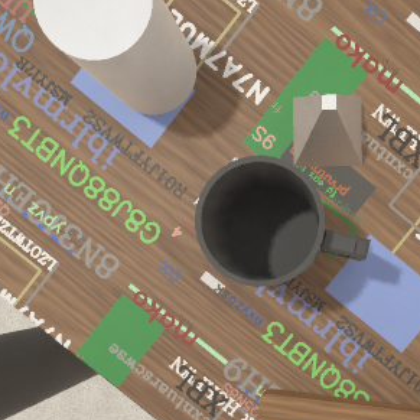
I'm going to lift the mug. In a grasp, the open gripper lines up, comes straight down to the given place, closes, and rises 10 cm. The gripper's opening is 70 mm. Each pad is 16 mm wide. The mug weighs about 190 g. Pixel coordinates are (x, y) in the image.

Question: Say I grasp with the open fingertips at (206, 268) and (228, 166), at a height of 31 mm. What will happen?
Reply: A finger catches its edge, and pushes it aside.
